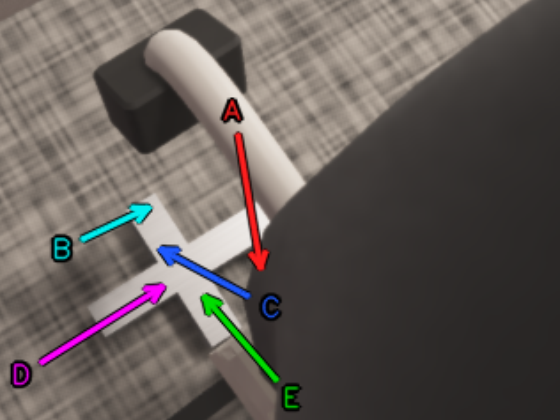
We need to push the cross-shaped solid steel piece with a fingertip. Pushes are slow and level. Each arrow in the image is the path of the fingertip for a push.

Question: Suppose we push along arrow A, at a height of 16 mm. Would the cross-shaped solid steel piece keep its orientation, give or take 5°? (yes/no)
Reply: no
